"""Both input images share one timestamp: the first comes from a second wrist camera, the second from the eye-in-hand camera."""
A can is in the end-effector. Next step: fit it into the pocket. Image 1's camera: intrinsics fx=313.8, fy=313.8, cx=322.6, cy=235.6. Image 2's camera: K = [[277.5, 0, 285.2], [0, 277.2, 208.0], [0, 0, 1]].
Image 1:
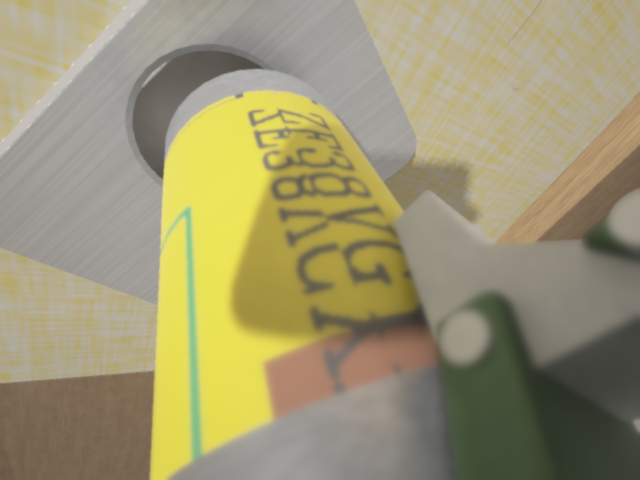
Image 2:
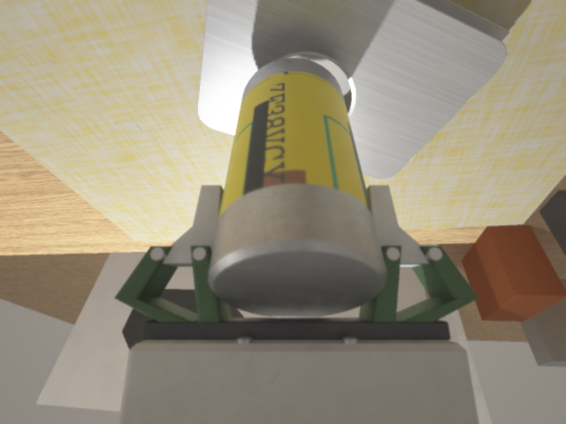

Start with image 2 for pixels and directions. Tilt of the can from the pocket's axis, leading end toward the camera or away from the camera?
Away
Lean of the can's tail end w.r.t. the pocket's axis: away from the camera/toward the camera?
Toward
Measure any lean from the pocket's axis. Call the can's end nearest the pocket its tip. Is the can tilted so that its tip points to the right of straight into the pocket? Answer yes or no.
no
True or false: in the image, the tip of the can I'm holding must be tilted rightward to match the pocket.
True
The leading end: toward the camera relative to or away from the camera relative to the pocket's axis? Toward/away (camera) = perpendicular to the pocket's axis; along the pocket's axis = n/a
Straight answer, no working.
Toward
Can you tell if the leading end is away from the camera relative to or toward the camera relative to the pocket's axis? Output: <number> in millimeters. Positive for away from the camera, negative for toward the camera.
-8
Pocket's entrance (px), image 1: (222, 139)
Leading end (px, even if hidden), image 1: (259, 157)
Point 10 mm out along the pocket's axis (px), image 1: (225, 151)
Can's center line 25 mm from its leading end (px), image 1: (273, 203)
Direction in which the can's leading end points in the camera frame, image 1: [-0.30, -0.71, 0.64]
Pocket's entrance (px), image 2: (304, 103)
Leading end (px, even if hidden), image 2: (292, 109)
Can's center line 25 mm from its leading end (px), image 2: (292, 135)
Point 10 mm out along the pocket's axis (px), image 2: (304, 112)
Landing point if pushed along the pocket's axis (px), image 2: (293, 91)
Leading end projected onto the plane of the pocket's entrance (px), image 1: (250, 133)
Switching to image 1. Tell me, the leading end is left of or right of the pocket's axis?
Right
